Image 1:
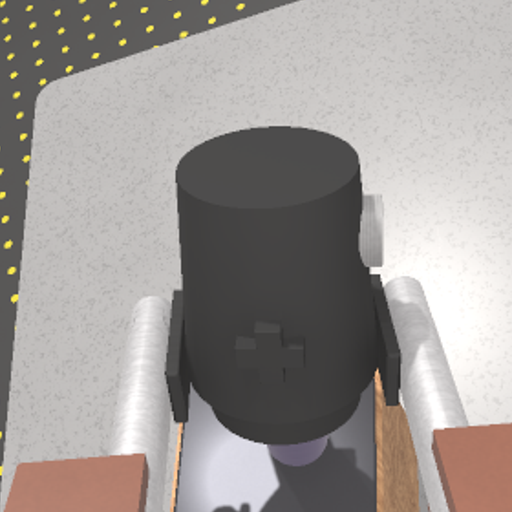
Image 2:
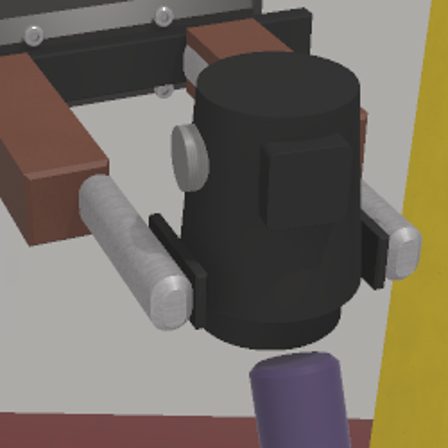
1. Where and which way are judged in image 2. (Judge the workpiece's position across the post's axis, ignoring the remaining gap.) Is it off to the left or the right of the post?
left
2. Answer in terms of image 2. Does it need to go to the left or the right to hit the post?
right
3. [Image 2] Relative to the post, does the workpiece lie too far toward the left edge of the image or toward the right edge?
It lies too far toward the left edge.
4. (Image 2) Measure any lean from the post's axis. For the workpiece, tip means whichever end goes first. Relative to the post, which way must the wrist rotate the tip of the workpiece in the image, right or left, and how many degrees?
Right, 9 degrees
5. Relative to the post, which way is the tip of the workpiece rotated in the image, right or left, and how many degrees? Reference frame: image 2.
Left, 9 degrees
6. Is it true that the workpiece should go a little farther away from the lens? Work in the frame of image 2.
No
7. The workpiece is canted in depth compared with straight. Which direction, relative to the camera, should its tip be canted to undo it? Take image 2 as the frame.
Toward the camera
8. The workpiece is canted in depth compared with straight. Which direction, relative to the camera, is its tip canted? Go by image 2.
Away from the camera
